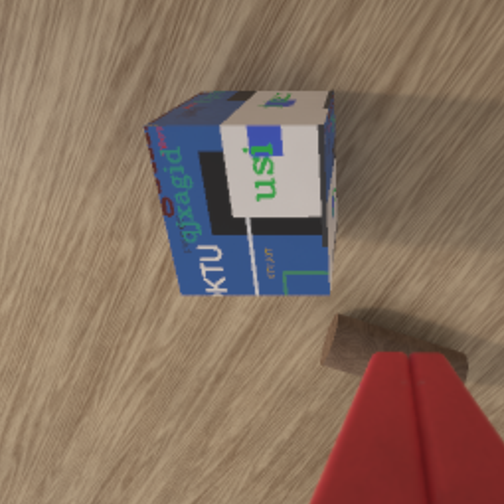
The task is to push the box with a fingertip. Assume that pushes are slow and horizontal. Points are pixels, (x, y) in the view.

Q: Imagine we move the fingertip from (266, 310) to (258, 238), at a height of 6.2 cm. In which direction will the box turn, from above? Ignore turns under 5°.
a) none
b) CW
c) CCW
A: a
